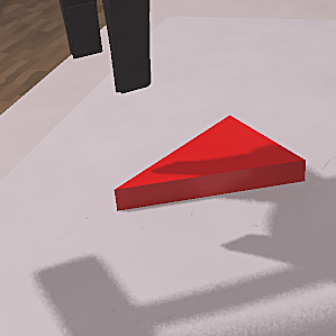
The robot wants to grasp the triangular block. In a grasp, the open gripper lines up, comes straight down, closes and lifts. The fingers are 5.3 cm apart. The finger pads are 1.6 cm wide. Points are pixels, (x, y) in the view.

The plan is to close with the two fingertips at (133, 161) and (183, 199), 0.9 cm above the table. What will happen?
It's held firmly, and lifts cleanly.
